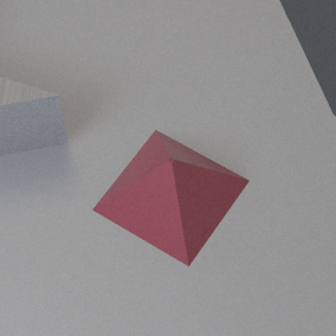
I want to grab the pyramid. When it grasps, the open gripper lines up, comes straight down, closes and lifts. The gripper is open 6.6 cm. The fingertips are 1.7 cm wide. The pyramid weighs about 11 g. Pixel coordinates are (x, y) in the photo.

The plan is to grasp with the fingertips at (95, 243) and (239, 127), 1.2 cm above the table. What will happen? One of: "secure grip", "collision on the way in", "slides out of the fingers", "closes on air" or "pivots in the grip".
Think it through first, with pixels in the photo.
Way in: clear.
The fingers overlap it by 1.1 cm from their tips.
They meet a corner or a slope.
That's too steep for friction to hold.
Answer: slides out of the fingers
